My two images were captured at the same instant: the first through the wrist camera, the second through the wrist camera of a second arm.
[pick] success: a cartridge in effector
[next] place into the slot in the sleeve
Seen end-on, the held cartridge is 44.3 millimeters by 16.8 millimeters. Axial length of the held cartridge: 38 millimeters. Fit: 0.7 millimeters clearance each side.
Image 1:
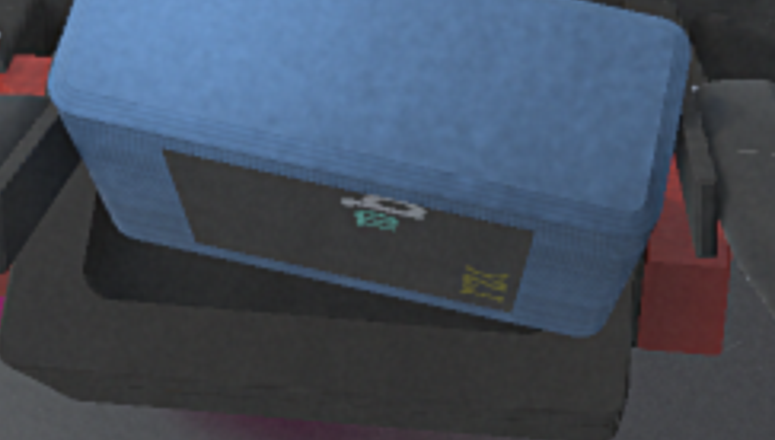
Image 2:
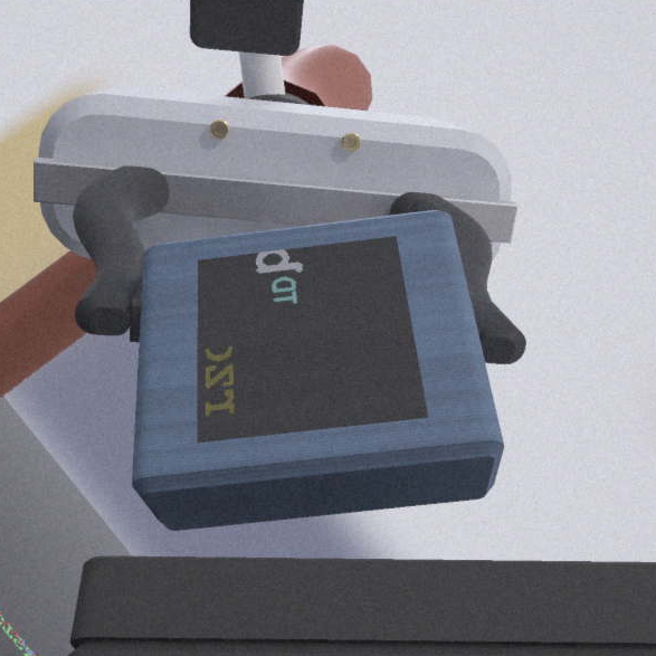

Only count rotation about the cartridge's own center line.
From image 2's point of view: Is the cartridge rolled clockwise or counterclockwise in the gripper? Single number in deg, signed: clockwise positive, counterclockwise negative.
-13

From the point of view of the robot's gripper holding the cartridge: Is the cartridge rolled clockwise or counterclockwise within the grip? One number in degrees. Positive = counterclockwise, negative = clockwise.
-13

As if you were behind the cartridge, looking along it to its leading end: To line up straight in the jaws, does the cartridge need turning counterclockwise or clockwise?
counterclockwise

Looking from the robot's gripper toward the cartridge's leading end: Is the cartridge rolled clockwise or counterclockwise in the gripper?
clockwise
